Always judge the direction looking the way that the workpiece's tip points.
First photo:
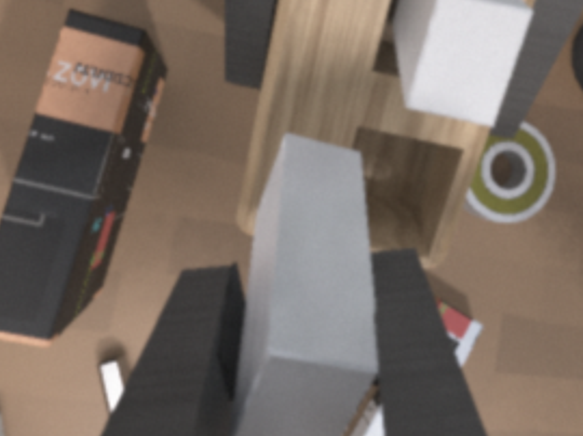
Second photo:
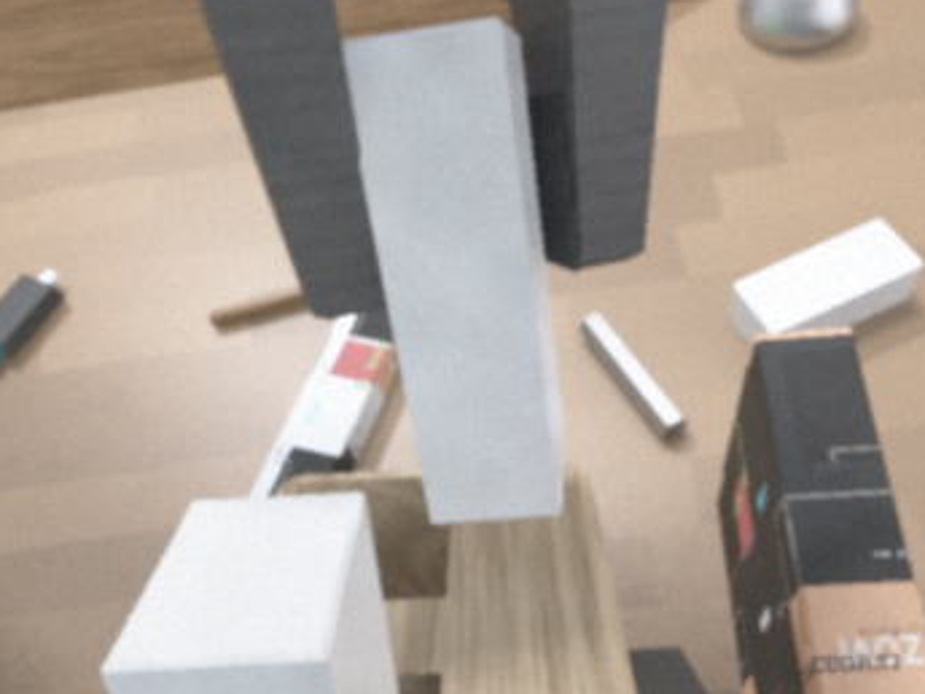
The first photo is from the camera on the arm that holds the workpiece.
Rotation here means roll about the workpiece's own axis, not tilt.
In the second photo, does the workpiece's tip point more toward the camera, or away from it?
Away
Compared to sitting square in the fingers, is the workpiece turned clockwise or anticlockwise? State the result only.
Clockwise
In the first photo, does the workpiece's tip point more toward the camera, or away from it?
Away
